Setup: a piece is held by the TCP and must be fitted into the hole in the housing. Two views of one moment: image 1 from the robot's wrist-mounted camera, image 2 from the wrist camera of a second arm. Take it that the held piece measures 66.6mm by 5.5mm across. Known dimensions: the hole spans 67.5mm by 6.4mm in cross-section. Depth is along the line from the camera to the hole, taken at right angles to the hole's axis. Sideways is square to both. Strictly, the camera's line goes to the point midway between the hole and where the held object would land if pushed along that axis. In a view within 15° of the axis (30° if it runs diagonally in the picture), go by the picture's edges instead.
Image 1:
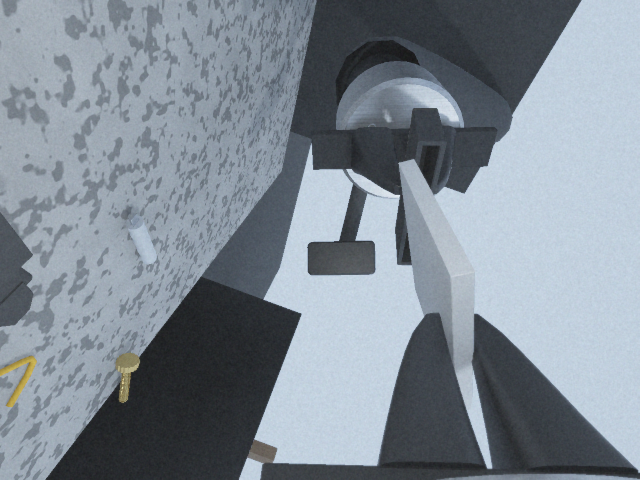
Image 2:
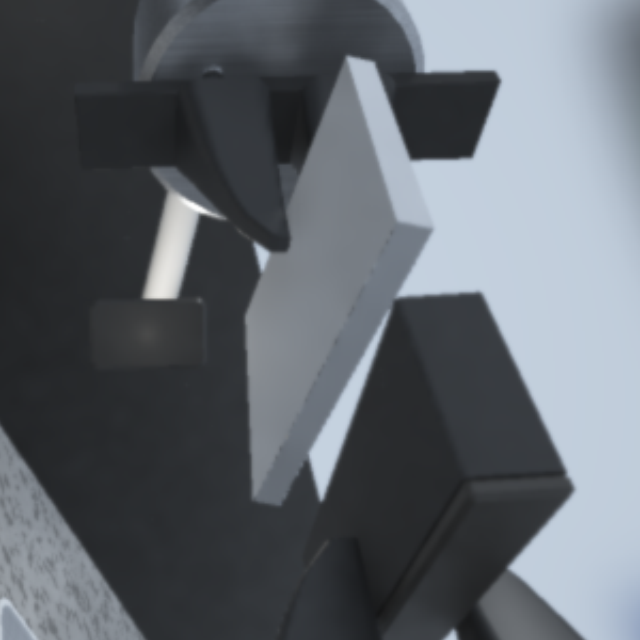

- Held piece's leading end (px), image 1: (414, 233)
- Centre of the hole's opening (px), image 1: (417, 213)
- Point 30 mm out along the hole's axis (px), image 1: (424, 265)
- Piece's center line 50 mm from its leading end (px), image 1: (454, 332)
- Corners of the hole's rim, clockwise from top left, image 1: (422, 146), (440, 146), (414, 263), (401, 262)
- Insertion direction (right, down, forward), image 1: [0.09, -0.73, 0.67]
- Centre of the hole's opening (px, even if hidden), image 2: (371, 456)
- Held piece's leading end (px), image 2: (327, 389)
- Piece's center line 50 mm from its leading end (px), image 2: (303, 226)
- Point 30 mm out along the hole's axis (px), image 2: (328, 313)
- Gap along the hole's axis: 15 mm
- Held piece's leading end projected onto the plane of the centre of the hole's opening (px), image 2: (348, 465)
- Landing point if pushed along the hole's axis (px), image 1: (411, 209)

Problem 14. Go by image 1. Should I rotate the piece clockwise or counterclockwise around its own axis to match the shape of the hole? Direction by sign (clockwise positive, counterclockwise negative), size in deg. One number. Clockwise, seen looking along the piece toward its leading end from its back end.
12

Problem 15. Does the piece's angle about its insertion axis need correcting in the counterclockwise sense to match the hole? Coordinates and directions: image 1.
No.

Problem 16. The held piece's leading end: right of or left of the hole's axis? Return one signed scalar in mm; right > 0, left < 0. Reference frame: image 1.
-2

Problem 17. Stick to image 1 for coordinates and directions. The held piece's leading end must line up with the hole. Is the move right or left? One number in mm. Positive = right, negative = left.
2

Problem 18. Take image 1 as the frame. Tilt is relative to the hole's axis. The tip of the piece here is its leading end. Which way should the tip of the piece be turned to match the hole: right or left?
Right

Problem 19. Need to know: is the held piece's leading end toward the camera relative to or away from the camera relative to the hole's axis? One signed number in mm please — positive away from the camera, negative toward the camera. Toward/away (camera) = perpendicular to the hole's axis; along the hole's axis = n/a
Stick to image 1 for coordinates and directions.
-3

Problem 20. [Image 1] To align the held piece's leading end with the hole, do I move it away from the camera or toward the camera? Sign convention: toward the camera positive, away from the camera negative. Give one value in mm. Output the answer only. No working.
-3

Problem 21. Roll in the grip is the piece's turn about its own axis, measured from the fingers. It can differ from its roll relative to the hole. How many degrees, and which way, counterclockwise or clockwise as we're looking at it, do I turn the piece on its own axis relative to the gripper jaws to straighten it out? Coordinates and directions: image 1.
12 degrees clockwise

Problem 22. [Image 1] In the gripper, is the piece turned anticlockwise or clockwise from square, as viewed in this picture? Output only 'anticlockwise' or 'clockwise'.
anticlockwise

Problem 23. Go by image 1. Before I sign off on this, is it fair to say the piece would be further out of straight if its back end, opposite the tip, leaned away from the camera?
No

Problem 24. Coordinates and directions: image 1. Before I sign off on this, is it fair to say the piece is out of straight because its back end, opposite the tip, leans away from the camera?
No

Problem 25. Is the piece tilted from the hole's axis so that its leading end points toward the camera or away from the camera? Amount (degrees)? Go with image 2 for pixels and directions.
Toward, 10°

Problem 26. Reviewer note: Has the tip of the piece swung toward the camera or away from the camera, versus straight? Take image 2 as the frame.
The tip has swung 10° toward the camera.

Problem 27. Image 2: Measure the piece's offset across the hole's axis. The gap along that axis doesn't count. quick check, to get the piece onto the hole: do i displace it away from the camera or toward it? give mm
toward the camera, 1 mm

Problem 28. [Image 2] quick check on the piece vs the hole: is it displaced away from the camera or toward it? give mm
away from the camera, 1 mm
